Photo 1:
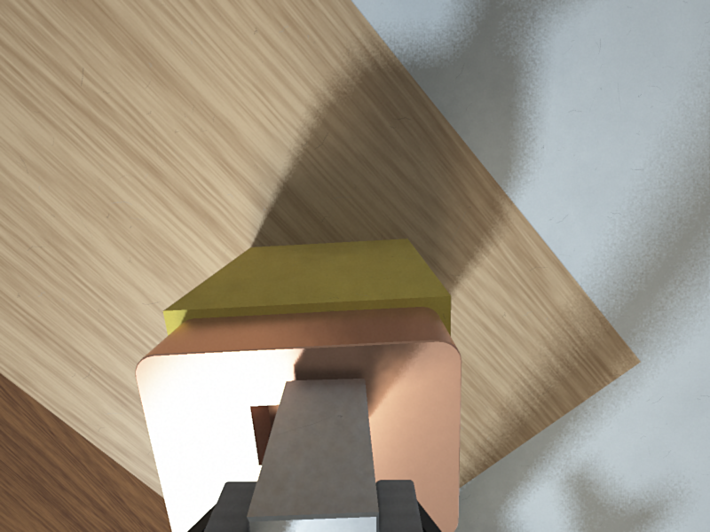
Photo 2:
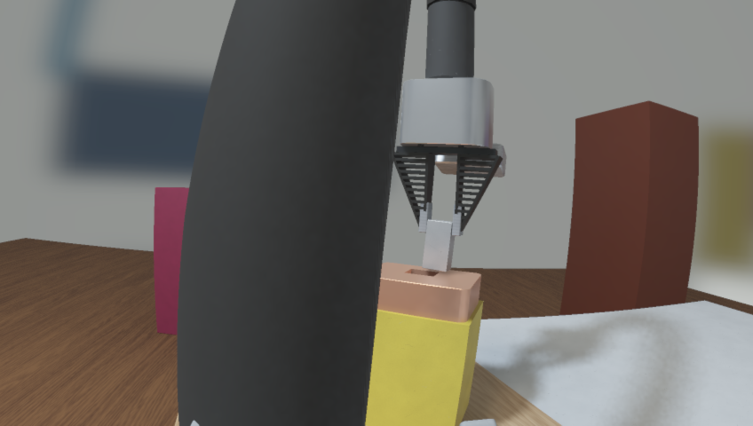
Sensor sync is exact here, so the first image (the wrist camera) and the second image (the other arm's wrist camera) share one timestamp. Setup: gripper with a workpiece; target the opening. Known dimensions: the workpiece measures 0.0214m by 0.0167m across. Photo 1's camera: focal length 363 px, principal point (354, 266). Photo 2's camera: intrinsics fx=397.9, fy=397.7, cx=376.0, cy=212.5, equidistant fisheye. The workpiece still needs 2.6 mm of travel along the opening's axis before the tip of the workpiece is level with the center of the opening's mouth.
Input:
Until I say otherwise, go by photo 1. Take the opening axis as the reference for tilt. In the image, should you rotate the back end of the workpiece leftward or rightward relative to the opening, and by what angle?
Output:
Leftward, 2°
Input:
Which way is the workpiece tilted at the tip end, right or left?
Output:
Left
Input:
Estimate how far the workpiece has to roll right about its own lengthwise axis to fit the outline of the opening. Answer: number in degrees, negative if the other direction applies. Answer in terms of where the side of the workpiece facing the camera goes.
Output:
-2
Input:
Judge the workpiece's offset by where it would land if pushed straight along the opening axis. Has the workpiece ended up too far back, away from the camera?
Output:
No
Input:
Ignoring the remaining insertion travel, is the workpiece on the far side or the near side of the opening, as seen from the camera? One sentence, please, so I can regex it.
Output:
It is on the near side.
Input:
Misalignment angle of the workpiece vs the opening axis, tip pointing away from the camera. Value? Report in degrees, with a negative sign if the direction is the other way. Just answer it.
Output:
+1
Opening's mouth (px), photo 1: (297, 434)
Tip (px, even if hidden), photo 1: (326, 405)
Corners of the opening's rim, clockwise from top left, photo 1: (249, 405), (338, 401), (342, 461), (258, 465)
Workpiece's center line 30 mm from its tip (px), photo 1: (319, 498)
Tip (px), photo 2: (436, 268)
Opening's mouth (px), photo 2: (422, 272)
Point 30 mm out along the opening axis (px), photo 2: (424, 237)
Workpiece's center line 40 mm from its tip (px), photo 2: (442, 222)
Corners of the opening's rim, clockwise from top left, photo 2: (404, 272), (411, 268), (439, 272), (433, 276)
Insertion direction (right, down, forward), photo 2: [-0.06, 1.00, 0.05]
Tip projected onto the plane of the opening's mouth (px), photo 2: (436, 271)
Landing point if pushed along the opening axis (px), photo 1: (327, 399)
